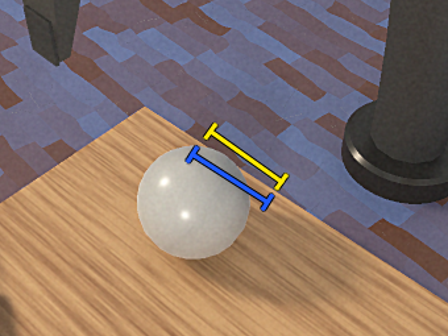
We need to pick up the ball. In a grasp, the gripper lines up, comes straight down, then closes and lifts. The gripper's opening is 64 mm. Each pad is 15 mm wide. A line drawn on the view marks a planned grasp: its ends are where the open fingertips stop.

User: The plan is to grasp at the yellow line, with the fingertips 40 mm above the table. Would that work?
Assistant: No
